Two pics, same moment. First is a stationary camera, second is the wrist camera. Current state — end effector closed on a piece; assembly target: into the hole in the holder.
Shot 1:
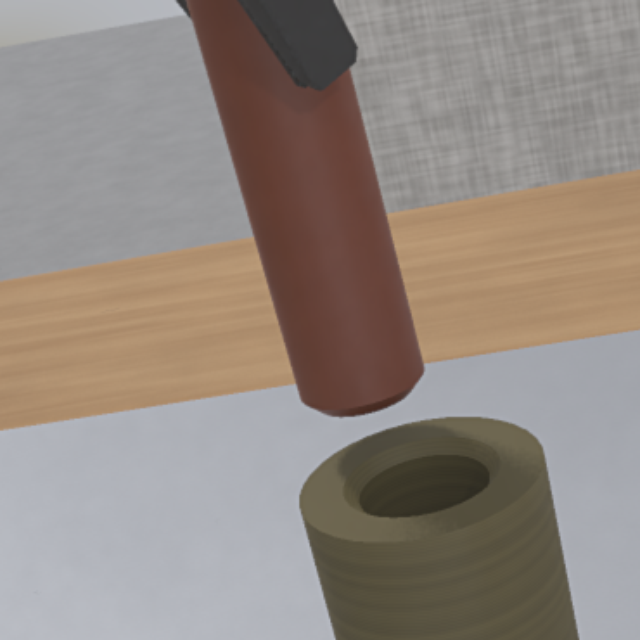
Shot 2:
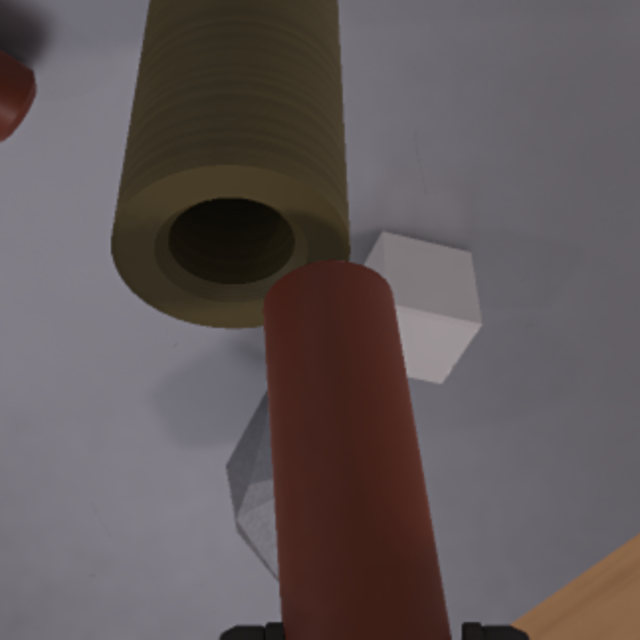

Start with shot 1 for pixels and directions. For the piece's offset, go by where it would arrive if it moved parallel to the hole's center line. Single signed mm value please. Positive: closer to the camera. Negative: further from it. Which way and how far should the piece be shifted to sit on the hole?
11.5
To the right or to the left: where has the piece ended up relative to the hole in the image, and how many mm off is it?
To the left, 4.5 mm
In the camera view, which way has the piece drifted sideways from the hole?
To the left
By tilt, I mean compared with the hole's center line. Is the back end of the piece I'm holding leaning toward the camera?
No.
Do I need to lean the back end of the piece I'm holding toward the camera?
Yes.
